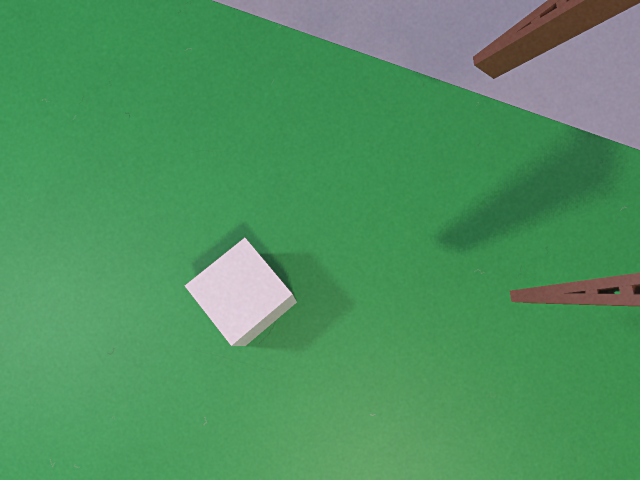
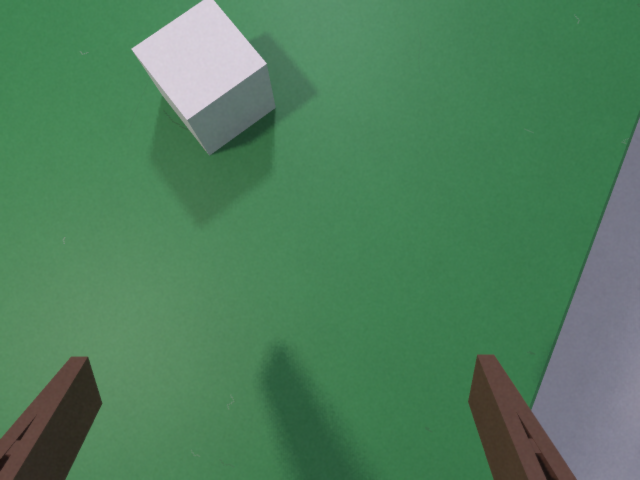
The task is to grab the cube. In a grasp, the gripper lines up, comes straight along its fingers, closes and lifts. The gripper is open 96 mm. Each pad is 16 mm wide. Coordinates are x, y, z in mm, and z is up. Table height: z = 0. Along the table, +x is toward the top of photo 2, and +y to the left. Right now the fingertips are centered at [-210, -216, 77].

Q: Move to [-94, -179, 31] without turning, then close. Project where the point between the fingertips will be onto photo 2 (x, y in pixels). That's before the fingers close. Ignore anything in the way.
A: [202, 62]

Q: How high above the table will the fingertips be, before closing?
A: 31 mm

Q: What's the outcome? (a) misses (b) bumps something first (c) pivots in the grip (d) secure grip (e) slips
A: d

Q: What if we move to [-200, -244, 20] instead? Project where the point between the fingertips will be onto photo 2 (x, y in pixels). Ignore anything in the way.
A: [372, 338]

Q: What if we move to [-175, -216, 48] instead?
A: [292, 262]

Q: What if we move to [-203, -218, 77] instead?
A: [291, 353]

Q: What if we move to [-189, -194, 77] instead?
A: [203, 299]

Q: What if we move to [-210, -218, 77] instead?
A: [292, 379]

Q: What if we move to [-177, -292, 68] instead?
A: [557, 259]
